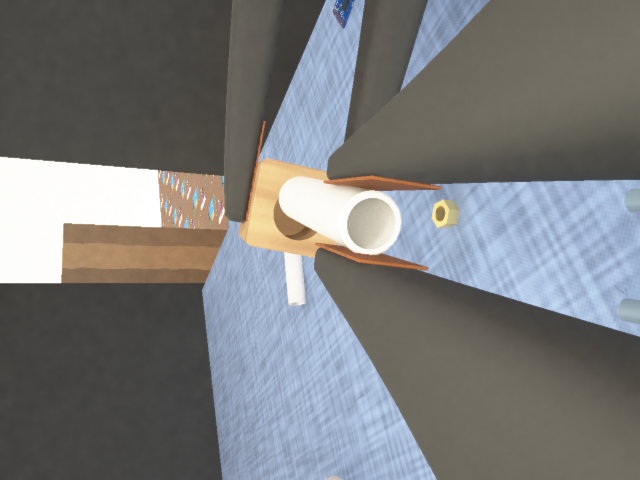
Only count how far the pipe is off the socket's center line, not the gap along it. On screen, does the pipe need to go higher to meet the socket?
No
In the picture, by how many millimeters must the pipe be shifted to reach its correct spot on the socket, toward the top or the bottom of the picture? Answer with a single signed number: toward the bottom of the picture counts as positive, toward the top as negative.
+5.7 mm
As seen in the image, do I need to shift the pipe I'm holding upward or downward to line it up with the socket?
downward
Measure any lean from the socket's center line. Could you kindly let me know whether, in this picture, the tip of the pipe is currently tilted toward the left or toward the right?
The tip is tilted toward the left.
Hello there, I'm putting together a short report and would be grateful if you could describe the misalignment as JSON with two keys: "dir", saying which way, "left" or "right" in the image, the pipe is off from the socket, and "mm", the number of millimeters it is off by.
{"dir": "left", "mm": 1.7}
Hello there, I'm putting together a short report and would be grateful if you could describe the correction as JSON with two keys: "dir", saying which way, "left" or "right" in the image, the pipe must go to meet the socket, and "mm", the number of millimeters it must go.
{"dir": "right", "mm": 1.7}
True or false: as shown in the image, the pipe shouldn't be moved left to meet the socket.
True
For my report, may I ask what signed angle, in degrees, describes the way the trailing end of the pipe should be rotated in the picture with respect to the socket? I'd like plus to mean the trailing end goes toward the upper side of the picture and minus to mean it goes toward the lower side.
+5°
